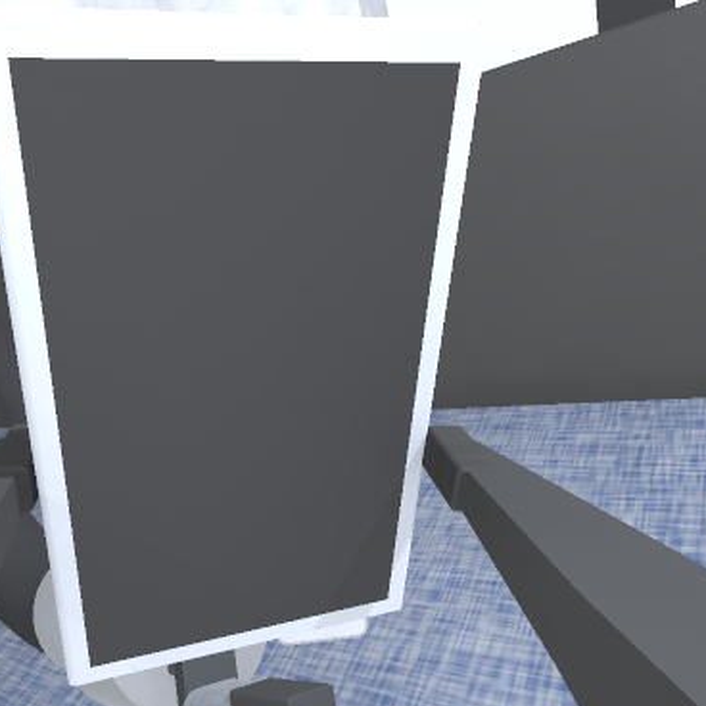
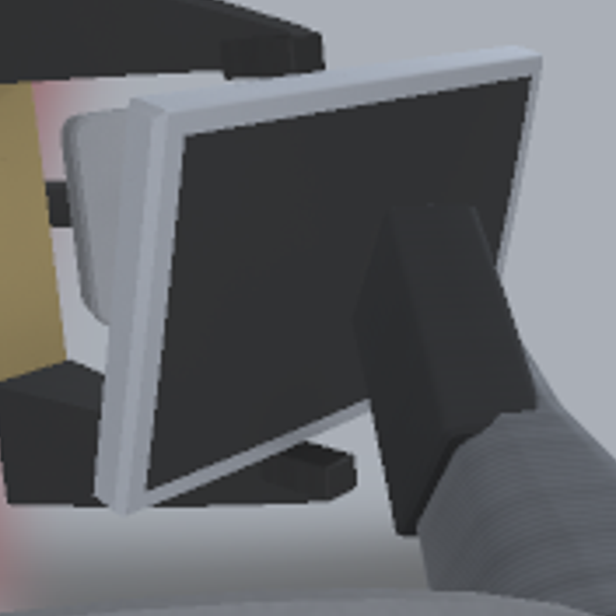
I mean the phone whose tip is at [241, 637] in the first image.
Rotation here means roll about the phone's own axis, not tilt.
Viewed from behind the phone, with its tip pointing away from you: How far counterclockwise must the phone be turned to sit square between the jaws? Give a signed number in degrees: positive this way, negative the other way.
-16
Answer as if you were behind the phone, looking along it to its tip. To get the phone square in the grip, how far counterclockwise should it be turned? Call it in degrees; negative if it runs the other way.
-16
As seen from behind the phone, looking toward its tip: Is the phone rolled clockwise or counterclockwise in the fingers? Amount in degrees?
16° counterclockwise
